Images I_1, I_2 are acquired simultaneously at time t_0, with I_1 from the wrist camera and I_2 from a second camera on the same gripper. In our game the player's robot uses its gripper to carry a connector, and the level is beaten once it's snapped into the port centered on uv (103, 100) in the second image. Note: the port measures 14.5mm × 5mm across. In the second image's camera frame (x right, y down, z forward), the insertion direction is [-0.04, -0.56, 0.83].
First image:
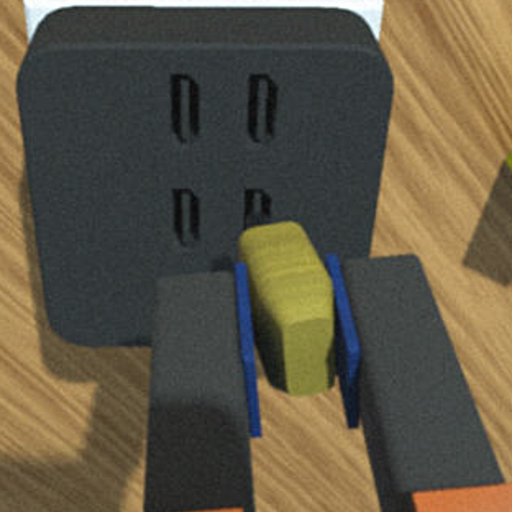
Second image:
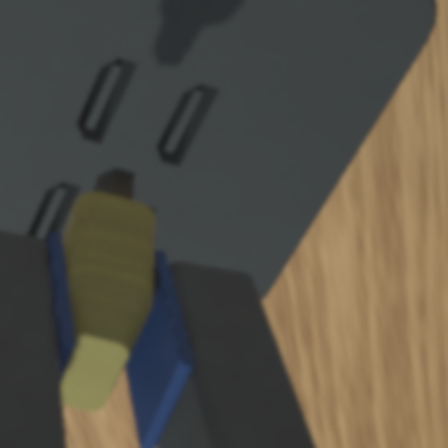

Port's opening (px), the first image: [256, 221]
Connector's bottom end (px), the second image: [104, 205]
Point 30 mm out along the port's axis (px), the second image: [130, 212]
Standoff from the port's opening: 18.4 mm
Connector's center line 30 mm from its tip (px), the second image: [88, 367]
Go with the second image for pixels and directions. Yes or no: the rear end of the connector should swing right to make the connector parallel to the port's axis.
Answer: Yes
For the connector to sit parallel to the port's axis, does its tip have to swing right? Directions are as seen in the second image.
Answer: No
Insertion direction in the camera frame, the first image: [-0.04, -0.57, 0.82]
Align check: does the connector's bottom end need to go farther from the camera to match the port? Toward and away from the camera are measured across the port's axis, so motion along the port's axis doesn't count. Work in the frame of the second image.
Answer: No
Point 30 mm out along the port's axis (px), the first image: [269, 326]
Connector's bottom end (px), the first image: [262, 249]
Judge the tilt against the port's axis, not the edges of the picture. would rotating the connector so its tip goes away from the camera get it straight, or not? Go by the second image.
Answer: yes
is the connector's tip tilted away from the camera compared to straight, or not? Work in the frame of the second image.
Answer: no
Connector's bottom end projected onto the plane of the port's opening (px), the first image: [254, 190]
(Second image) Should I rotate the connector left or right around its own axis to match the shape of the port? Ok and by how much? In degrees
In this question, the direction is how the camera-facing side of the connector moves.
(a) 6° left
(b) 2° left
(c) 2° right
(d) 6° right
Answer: d
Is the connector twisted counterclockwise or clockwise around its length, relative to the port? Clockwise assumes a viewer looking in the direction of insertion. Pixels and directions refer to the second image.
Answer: Counterclockwise
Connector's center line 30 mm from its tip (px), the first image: [307, 353]
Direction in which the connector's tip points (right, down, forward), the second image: [0.13, -0.62, 0.77]
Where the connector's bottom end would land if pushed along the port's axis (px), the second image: [90, 138]
